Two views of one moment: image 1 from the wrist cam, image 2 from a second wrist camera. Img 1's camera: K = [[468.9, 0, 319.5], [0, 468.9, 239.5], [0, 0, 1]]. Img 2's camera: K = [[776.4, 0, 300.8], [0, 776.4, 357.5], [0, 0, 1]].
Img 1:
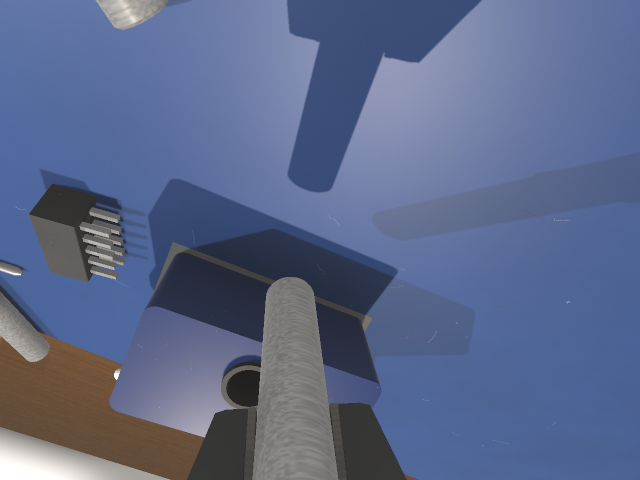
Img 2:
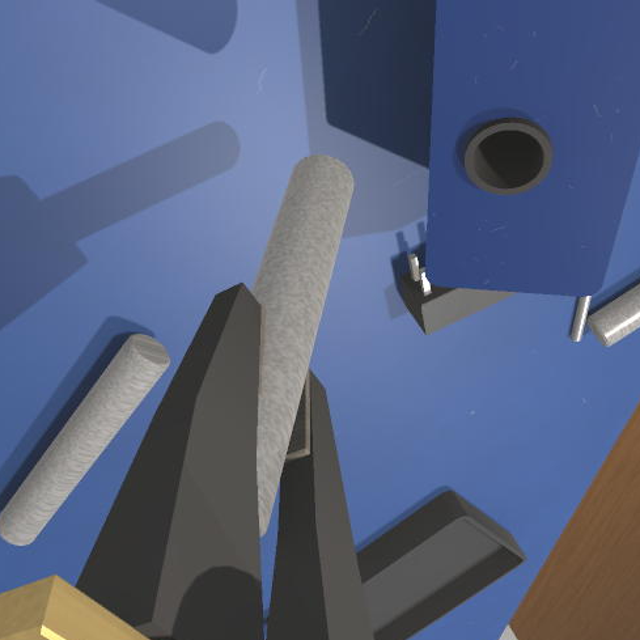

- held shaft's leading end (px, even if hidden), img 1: (290, 297)
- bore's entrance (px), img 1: (248, 388)
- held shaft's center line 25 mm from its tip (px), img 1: (291, 339)
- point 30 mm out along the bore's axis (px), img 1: (242, 451)
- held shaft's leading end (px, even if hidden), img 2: (323, 179)
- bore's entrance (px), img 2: (507, 160)
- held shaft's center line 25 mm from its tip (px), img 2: (303, 245)
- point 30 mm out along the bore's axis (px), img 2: (504, 241)
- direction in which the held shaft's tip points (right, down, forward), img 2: [0.20, -0.75, 0.64]
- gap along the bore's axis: 7.2 mm
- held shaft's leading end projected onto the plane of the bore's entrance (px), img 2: (328, 162)
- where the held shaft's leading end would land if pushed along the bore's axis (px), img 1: (289, 287)
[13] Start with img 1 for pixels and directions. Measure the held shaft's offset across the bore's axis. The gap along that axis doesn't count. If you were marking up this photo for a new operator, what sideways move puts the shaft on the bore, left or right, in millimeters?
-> Left, 12.6 mm
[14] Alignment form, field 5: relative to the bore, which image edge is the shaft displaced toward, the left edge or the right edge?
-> Right edge
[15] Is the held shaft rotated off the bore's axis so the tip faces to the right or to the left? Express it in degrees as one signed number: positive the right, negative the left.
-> 0
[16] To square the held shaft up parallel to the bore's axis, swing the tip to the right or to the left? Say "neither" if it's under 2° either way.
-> neither
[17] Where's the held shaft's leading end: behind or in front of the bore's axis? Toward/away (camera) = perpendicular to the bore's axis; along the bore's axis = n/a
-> in front
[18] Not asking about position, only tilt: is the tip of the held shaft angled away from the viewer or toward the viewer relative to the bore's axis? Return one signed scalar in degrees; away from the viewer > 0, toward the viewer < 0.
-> 0
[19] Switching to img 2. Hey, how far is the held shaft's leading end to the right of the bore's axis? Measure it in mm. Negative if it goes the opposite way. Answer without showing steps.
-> -43.5
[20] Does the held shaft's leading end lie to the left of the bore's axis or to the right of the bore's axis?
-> left
